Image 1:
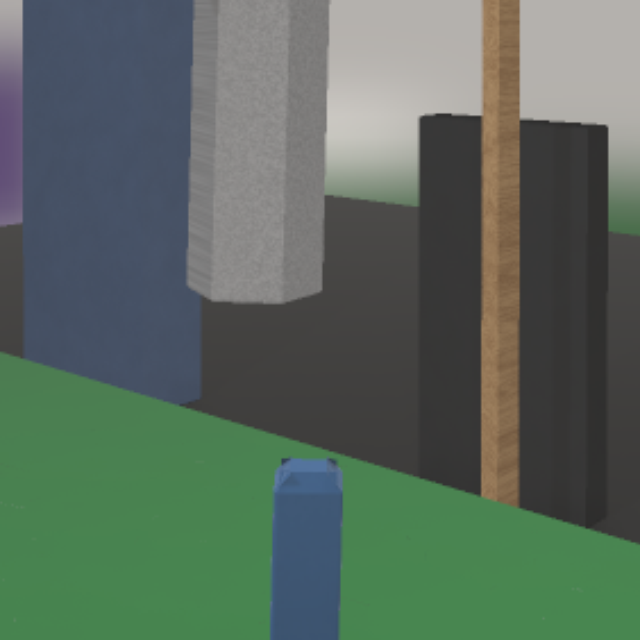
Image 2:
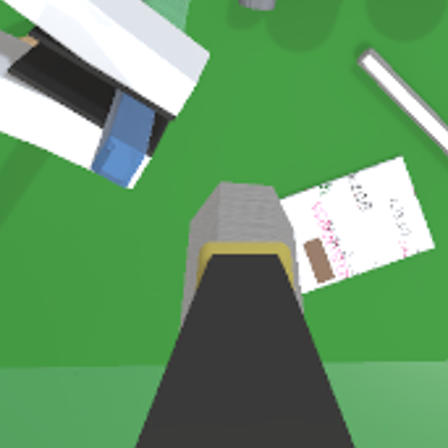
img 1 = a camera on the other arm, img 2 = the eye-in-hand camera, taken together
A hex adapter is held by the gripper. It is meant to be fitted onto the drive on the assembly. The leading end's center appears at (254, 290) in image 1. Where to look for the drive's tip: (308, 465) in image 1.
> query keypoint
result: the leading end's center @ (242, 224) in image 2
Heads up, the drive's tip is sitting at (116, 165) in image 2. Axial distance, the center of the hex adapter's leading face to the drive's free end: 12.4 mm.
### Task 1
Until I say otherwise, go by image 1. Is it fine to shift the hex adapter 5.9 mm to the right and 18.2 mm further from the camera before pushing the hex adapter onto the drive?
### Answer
No. That move goes the wrong way. Twist the hex adapter 26° clockwise, as seen from its rear end. Move the hex adapter 5.9 mm to the right and 18.2 mm nearer to the camera. Then guide it straight on.
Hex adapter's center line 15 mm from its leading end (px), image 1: (257, 150)
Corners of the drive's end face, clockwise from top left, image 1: (282, 455), (336, 456), (336, 475), (280, 474)
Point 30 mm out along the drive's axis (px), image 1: (317, 144)
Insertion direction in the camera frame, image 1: [-0.03, 1.00, 0.01]
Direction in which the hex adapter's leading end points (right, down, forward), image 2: [-0.01, -0.25, 0.97]
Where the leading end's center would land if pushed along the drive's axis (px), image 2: (242, 189)
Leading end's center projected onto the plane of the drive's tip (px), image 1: (251, 405)
